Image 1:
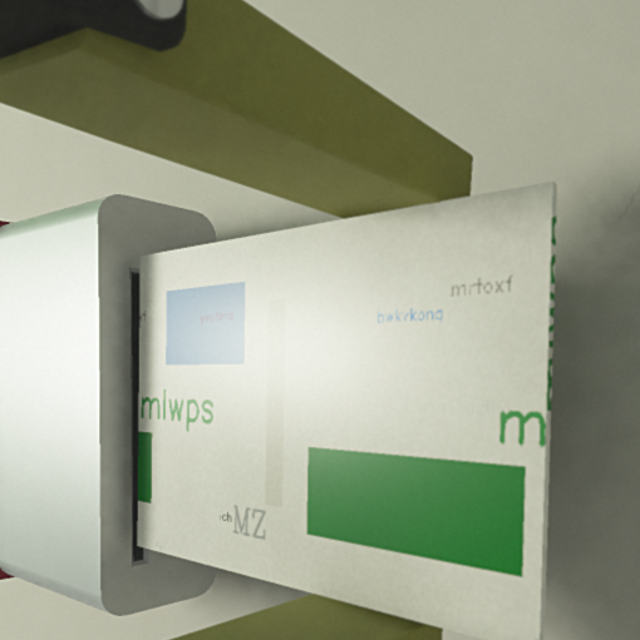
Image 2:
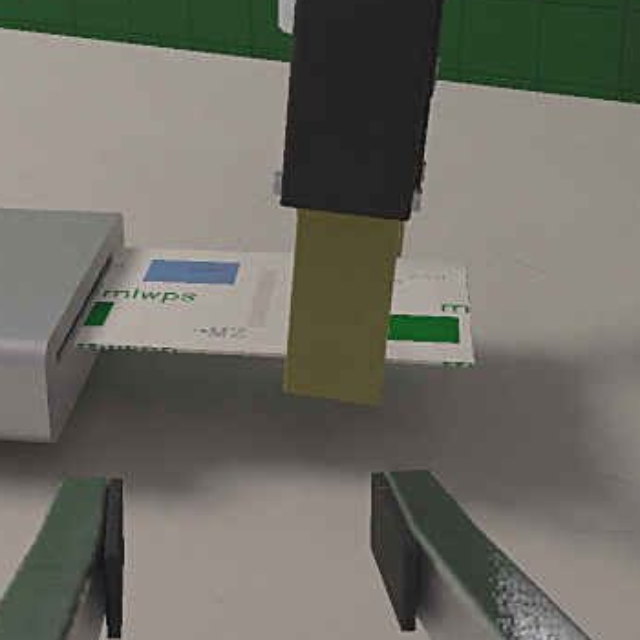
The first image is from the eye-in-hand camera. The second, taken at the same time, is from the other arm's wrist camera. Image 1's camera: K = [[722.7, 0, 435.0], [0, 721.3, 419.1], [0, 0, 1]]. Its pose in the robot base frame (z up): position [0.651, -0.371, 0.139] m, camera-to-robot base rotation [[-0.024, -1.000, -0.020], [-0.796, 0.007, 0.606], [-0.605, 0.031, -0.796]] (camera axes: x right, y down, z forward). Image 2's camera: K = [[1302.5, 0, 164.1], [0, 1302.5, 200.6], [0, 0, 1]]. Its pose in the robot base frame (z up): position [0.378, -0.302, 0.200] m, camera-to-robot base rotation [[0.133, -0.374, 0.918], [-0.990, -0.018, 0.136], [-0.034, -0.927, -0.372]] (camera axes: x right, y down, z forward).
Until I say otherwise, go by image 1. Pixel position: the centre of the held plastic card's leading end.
(140, 402)
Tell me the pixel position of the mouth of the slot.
(139, 418)
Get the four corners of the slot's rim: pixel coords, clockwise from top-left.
(133, 273), (143, 274), (145, 558), (135, 560)
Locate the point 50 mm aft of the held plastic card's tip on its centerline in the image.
(328, 410)
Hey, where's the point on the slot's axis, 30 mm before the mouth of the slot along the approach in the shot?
(239, 425)
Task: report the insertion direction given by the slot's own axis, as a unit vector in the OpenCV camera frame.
[-0.80, -0.04, 0.60]
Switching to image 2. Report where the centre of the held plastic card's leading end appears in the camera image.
(100, 293)
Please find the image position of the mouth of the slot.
(87, 303)
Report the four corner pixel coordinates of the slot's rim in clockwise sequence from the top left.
(112, 252), (112, 259), (58, 362), (58, 354)
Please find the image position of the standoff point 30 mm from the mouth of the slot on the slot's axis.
(212, 309)
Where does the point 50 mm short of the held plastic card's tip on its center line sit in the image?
(310, 302)
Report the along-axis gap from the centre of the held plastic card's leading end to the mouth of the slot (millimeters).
2.4 mm
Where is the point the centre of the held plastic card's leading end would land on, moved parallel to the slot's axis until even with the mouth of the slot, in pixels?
(90, 292)
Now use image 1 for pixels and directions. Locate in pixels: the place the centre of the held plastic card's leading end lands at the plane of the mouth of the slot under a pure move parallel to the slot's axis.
(133, 401)
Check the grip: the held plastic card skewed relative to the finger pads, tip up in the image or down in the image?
down
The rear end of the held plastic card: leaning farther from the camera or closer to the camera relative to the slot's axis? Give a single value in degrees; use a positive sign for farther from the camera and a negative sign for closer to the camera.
0
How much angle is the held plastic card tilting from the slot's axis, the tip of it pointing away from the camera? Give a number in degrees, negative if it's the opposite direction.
0
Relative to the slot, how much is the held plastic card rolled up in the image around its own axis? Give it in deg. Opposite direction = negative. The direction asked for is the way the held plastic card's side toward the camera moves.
1
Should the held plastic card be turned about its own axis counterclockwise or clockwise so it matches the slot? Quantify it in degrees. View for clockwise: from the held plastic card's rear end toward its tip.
counterclockwise, 1°
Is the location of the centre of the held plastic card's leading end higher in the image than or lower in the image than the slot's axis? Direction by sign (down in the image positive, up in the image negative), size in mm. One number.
-3.1
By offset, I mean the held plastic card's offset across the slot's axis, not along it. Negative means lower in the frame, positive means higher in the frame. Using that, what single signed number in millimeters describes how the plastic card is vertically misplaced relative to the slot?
+3.1 mm
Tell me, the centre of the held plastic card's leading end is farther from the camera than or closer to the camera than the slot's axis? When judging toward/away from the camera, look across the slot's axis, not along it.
closer
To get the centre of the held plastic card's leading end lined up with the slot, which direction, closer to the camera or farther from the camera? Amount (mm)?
farther, 1.4 mm
